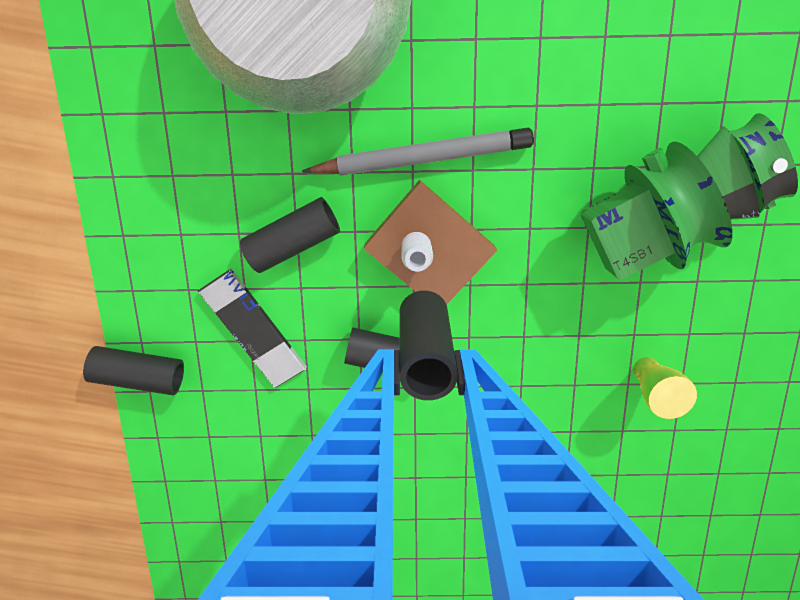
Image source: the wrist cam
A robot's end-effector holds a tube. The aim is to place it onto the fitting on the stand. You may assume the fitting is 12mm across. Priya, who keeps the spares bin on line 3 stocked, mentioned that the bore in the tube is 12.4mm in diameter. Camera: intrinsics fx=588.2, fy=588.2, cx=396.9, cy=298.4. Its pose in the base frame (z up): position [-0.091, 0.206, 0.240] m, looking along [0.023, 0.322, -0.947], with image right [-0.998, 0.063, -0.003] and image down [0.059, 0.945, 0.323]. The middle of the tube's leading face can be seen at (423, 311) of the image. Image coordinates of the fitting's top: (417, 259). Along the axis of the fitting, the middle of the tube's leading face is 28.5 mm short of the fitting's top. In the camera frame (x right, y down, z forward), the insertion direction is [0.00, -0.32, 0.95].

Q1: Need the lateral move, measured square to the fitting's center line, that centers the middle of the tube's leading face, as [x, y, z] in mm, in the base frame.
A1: [0.5, -10.2, 0.0]
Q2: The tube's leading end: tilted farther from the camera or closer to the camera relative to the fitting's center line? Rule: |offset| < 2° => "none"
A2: closer
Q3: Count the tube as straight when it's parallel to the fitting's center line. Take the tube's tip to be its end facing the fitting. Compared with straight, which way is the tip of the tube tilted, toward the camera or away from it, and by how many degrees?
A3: Toward the camera, 9°
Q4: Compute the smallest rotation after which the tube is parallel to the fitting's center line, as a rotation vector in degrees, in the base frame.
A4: [9, 0, 0]
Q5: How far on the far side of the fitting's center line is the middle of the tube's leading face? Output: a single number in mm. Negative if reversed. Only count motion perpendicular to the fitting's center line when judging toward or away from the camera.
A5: 10.2
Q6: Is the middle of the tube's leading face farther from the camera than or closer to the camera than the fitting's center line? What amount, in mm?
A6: farther, 10.2 mm
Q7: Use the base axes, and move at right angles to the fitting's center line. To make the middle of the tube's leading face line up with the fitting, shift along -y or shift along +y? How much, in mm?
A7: -y, 10.2 mm
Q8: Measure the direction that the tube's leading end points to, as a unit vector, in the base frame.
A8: [-0.01, -0.16, -0.99]
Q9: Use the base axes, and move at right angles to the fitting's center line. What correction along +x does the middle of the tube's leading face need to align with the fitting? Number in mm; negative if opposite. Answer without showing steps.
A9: 0.5
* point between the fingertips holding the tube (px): (426, 355)
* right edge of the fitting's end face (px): (430, 257)
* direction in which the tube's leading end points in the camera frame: [0.00, -0.47, 0.88]
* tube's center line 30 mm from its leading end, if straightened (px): (427, 348)
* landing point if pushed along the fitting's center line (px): (420, 285)
